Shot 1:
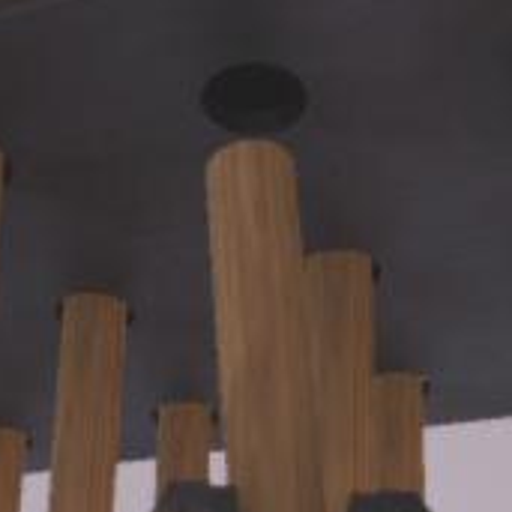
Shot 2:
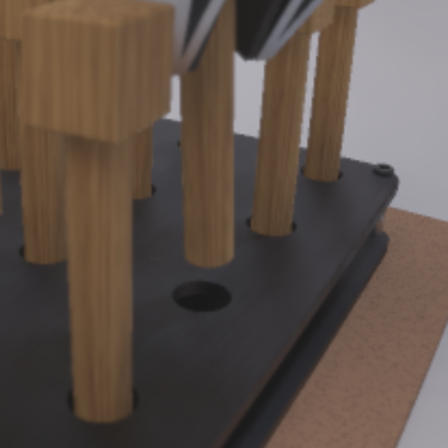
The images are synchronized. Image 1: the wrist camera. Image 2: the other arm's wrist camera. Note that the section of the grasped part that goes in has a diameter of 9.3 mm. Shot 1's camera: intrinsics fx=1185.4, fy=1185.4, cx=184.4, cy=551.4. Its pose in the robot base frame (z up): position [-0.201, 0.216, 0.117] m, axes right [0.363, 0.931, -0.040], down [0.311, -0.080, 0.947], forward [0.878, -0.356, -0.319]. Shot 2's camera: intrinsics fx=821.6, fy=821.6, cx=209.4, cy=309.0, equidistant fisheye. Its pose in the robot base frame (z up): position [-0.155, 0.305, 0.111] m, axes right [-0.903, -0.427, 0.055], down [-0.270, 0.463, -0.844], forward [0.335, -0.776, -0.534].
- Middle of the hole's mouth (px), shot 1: [254, 100]
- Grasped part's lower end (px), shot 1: [249, 168]
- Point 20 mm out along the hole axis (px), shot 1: [249, 258]
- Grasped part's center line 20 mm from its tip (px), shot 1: [262, 335]
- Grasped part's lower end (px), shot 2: [209, 254]
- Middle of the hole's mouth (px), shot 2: [201, 295]
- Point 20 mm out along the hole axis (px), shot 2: [207, 202]
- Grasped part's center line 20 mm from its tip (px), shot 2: [207, 158]
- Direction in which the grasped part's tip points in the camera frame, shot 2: [0.01, 0.81, 0.58]
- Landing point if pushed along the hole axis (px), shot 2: [206, 297]
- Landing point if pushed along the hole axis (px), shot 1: [251, 93]
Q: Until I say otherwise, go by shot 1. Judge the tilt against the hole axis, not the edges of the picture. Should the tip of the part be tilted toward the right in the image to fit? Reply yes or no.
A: yes
